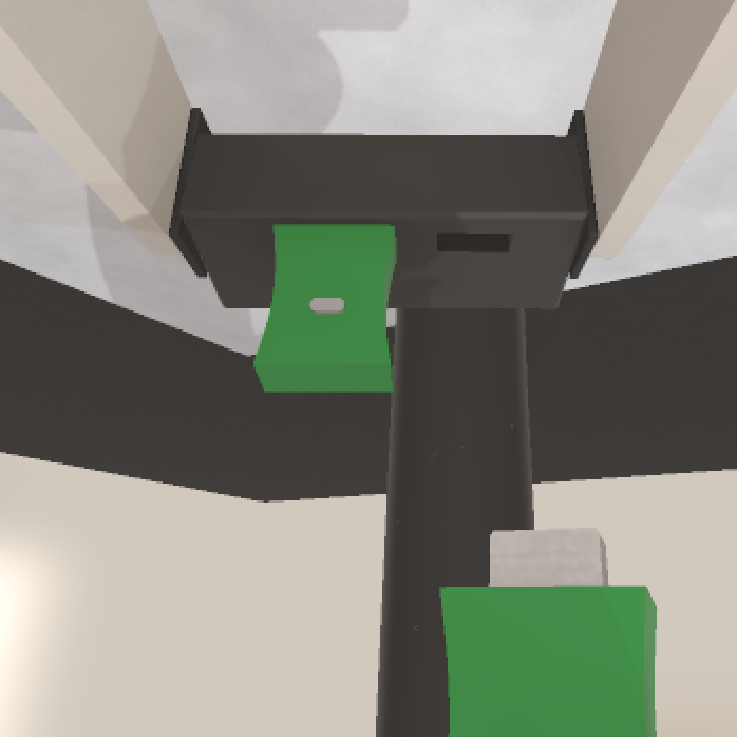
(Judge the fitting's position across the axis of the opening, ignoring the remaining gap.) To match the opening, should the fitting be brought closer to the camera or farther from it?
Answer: Farther
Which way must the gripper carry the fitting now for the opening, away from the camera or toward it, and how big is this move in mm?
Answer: Away from the camera, 18.6 mm.
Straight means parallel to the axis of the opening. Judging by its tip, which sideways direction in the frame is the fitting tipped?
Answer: Right
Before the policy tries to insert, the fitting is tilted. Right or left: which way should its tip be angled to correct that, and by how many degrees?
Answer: Left, 4 degrees
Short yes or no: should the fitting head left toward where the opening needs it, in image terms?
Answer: Yes
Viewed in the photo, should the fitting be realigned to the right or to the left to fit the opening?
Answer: Left
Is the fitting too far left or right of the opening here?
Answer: right
